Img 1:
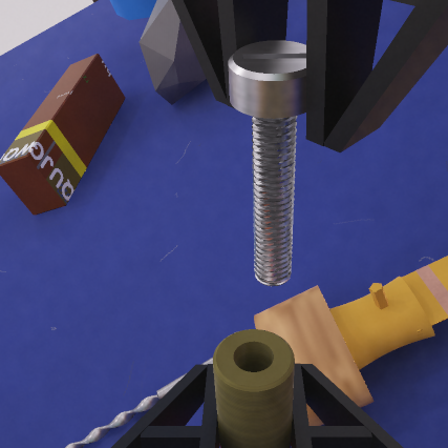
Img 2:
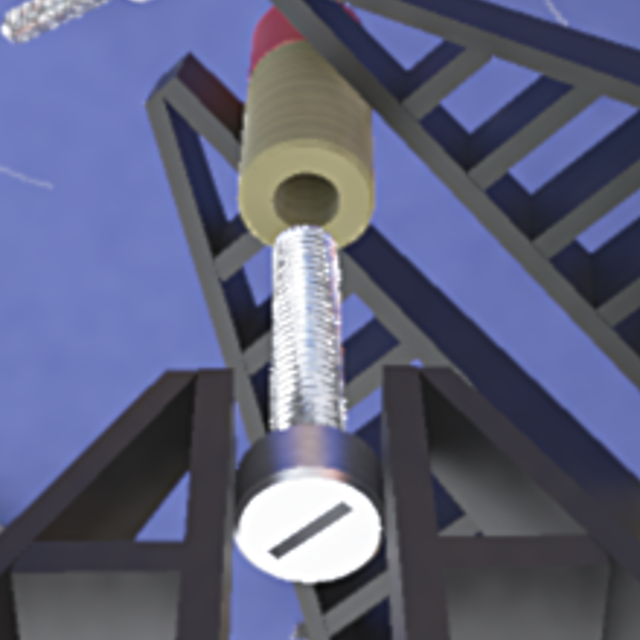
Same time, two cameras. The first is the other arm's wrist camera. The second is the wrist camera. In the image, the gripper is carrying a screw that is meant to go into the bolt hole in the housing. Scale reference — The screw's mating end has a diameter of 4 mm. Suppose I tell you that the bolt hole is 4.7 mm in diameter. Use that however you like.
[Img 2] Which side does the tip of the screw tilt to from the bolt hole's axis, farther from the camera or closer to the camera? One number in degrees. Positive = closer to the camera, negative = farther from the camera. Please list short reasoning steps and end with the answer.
Tip at [305, 249]
20 mm back along its center line: [309, 476]
If it were straight, that would be at [300, 469]
The difference has a component of 6.9 px farther from the camera
At about 14.93 px/mm, that's 6.9 / 14.93 = 0.5 mm
Its back end leans asin(0.5 / 20) = 1° that way, so its tip points closer to the camera
Answer: +1
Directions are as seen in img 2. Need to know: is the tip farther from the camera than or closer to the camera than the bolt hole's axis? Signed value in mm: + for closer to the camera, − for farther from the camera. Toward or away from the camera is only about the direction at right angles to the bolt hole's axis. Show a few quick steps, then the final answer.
Img 2: tip at [305, 249], bolt hole at [306, 201]
Img 1: tip at [272, 274], bolt hole at [253, 356]
Let g be the gap along the axis, d the offset away from img 2's camera, and s the offset to the right in img 2
s ≈ 0.0 mm
In img 2 it looks 3.0 mm out along the axis: 0.54 g + 0.84 d = 3.0
In img 1 it looks 8.6 mm out along the axis: 0.66 g - 0.52 d - 0.54 s = 8.6
Solving: g = 10.5 mm, d = -3.2 mm
Answer: +3.2
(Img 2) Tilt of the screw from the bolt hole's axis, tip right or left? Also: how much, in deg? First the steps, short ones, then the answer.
Tip at [305, 249]
20 mm back along its center line: [309, 476]
If it were straight, that would be at [300, 469]
The difference has a component of 8.9 px right
At about 19.54 px/mm, that's 8.9 / 19.54 = 0.5 mm
Its back end leans asin(0.5 / 20) = 1° that way, so its tip points left
Answer: Left, 1°
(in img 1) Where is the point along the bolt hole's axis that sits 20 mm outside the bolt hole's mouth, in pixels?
[250, 213]
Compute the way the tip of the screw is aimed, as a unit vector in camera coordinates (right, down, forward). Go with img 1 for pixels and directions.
[0.04, 0.75, 0.66]
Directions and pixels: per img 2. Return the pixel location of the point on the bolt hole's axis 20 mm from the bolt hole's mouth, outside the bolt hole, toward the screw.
[302, 387]
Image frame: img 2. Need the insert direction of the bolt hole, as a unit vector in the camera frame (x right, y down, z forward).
[0.01, -0.47, 0.88]
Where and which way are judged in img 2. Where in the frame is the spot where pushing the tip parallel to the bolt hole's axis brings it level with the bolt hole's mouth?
[307, 162]
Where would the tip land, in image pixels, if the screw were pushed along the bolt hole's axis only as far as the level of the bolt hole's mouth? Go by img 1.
[272, 342]
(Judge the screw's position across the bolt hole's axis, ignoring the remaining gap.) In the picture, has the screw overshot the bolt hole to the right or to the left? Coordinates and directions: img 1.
It has overshot to the right.
